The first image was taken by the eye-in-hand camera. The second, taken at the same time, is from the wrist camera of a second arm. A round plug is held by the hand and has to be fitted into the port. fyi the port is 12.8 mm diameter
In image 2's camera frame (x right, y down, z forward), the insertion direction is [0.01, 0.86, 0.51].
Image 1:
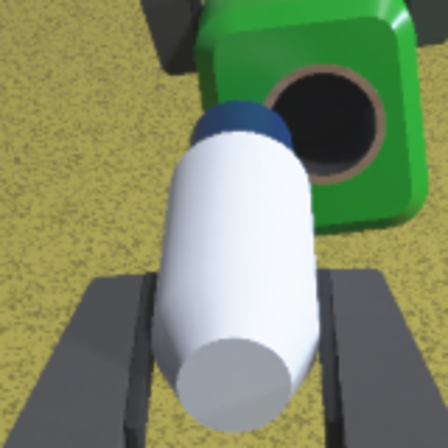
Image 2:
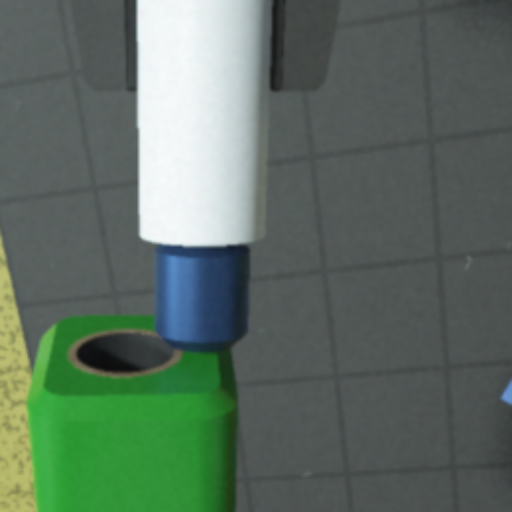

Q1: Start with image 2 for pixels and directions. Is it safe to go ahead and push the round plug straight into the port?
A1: Not yet. Tilt the round plug's rear end 9 deg toward the camera, pivoting on its tip. Move the round plug 9.9 mm left. Then push it straight in.

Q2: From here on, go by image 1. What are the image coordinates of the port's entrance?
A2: (323, 124)

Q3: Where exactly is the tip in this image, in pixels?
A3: (240, 140)

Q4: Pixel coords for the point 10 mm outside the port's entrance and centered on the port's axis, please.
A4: (326, 149)

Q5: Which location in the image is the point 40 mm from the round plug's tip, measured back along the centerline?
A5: (235, 326)

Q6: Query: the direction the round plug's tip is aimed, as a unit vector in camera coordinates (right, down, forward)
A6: [-0.03, -0.44, 0.90]

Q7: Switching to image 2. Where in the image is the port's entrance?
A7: (125, 352)

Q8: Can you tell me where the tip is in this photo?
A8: (201, 343)

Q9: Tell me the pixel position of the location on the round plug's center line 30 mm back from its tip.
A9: (203, 98)

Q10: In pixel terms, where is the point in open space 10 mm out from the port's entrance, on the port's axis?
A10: (122, 278)

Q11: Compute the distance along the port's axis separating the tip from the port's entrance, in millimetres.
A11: 0.8 mm

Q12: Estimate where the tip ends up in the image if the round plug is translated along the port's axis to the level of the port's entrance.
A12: (201, 349)

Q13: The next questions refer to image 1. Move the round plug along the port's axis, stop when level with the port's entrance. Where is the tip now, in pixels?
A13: (240, 138)
